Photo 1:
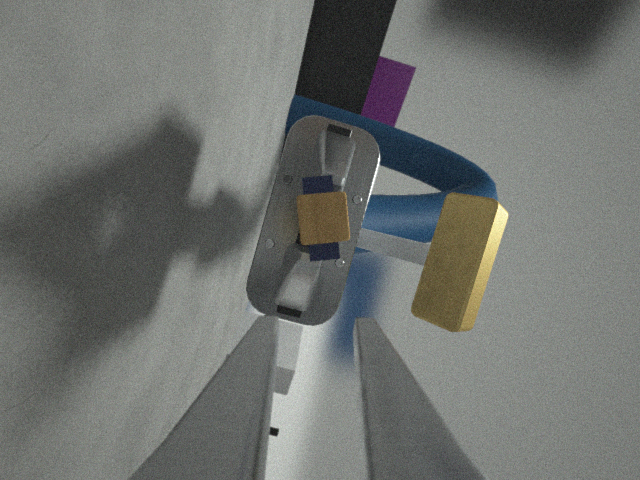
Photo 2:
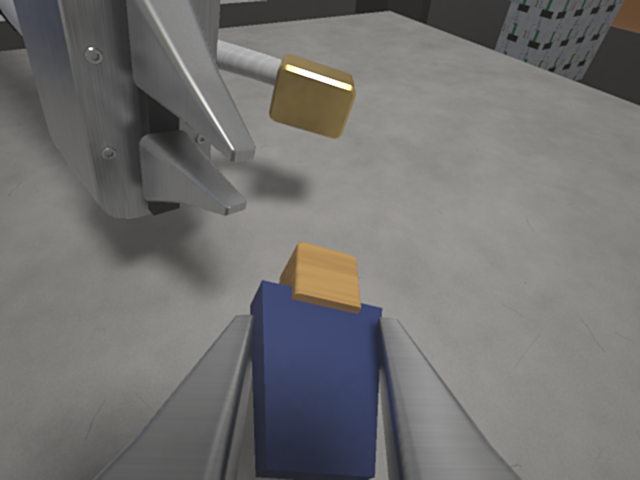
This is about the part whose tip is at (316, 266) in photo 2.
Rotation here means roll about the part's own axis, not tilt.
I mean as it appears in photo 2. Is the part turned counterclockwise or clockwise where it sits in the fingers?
clockwise
